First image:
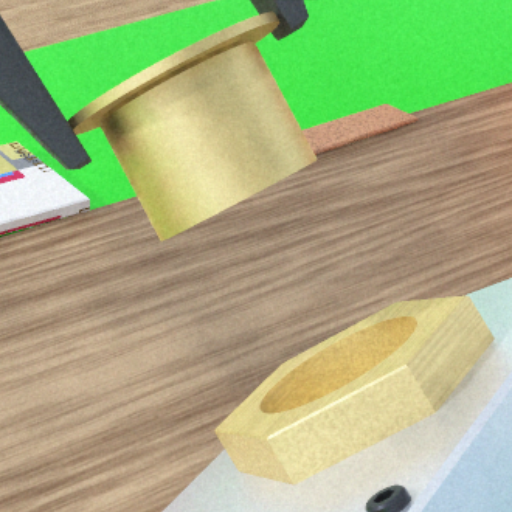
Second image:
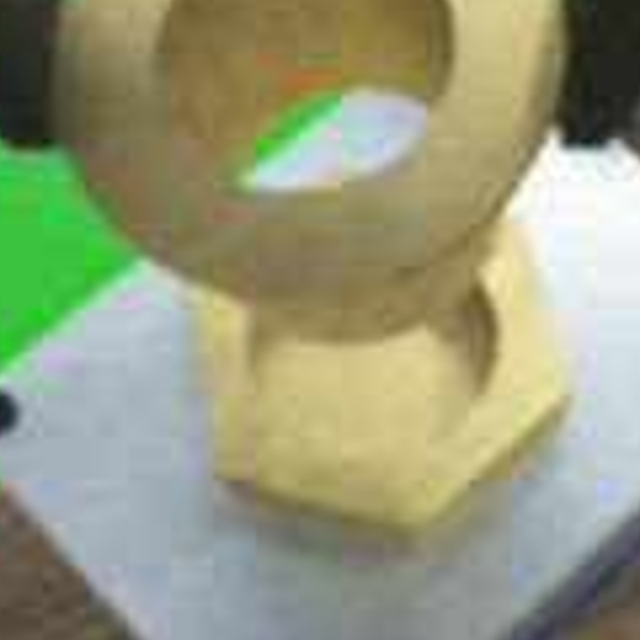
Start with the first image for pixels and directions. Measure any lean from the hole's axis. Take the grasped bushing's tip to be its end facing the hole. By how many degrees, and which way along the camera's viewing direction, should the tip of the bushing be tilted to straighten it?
4° away from the camera

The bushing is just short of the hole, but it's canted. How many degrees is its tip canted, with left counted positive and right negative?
+3°

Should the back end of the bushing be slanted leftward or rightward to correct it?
It should be slanted leftward.

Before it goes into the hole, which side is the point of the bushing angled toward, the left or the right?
It's angled toward the left.
